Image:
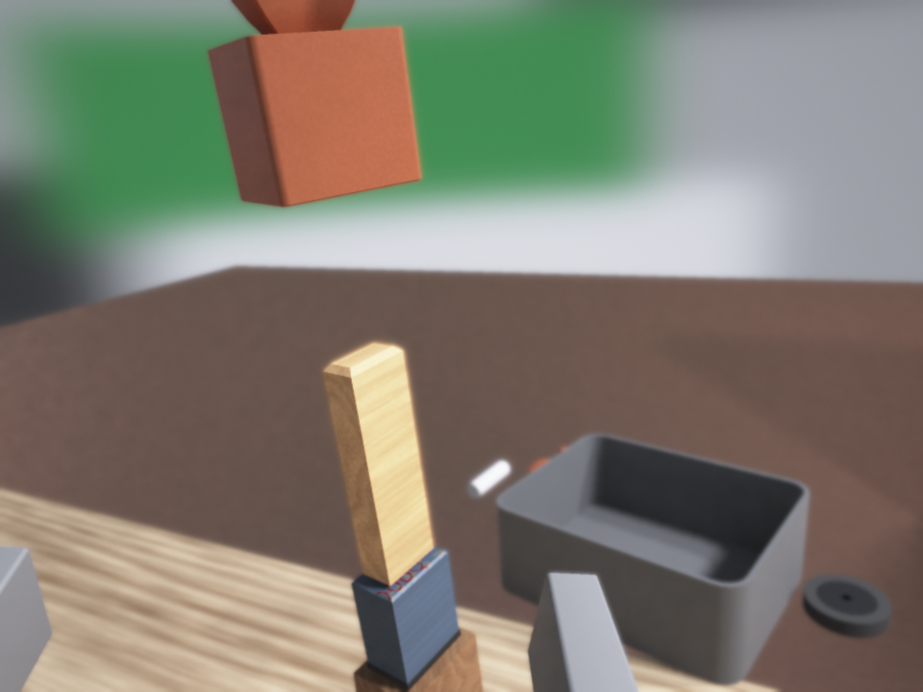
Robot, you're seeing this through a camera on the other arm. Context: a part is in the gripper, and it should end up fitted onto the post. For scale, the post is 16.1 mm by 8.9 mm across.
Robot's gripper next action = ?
Twist the part 16° anticlockwise, as seen from its back end. Shift the part 14 mm away from the viewer. Then push it straight on.
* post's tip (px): [362, 354]
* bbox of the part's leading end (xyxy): [238, 176, 424, 208]
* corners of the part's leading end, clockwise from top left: [238, 201], [369, 176], [424, 179], [283, 208]
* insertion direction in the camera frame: [0.11, 0.93, 0.36]
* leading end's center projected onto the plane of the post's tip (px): [364, 378]
